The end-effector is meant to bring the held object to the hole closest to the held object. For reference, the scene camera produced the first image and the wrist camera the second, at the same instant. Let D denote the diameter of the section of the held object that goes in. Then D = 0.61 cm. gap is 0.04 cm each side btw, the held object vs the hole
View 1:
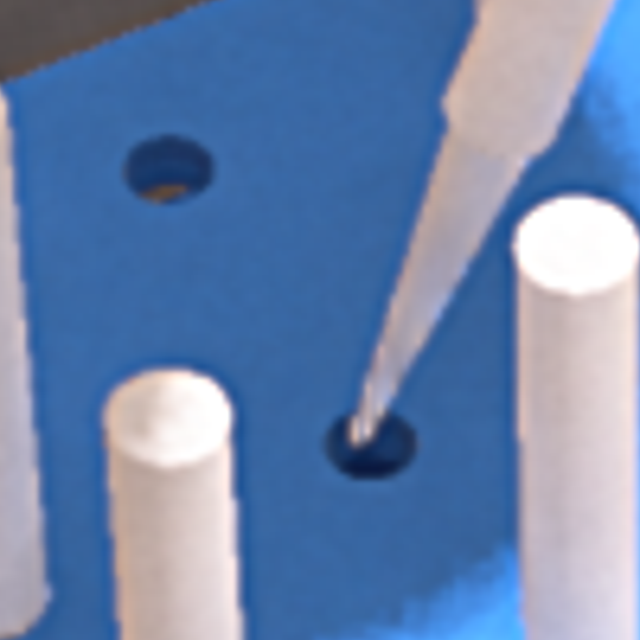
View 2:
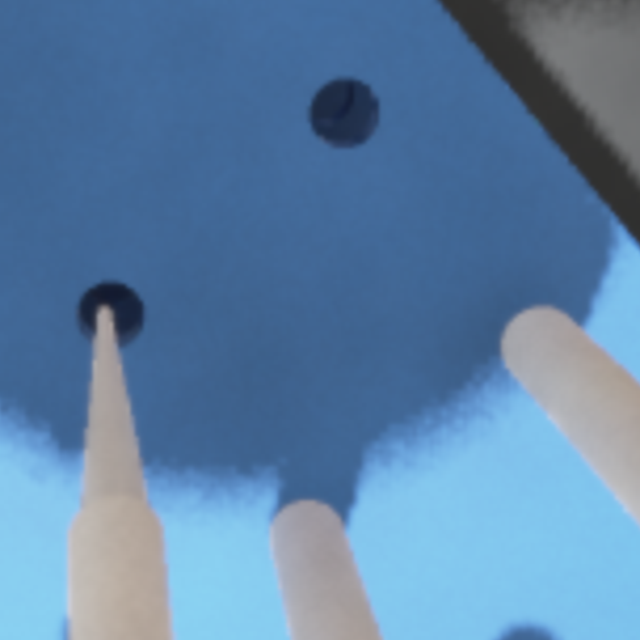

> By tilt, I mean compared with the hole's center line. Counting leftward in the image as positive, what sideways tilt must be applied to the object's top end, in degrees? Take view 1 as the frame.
17°

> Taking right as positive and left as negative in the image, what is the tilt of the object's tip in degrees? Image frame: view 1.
-17°

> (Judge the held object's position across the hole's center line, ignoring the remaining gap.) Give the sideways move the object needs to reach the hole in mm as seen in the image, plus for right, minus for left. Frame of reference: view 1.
+1 mm
